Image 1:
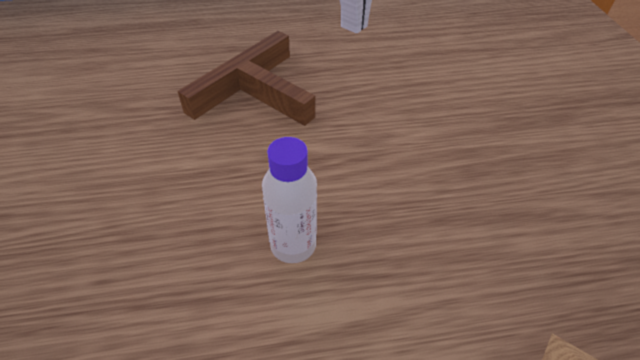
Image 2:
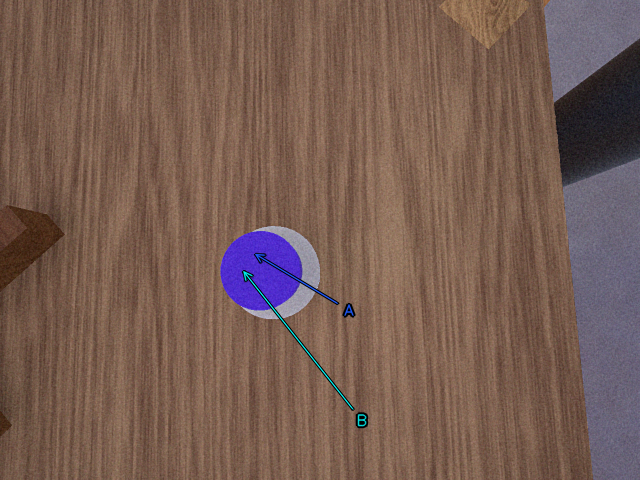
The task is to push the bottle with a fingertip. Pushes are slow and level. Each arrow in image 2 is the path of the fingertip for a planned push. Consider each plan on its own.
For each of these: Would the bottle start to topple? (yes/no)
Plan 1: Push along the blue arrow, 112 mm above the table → yes
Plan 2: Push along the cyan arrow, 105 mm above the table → yes
